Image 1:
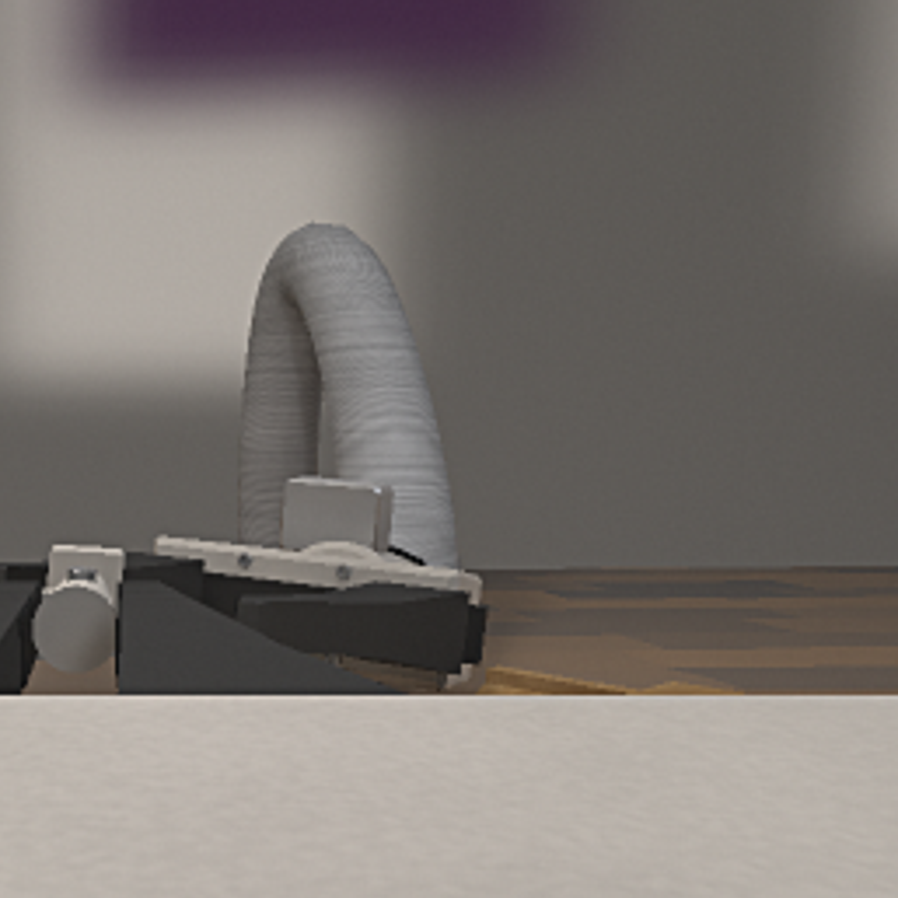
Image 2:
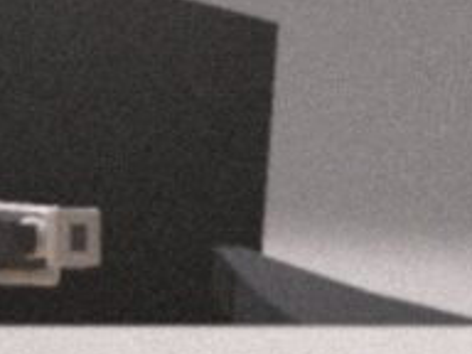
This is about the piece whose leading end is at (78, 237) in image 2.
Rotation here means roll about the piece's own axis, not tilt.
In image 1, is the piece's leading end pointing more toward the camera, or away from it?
away

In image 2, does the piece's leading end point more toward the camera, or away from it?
toward

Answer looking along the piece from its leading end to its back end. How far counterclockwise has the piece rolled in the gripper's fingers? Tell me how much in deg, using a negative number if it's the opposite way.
4

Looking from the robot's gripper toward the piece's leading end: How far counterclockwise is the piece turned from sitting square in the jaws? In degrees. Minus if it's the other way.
-4

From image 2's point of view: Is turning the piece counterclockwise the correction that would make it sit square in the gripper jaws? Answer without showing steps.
no
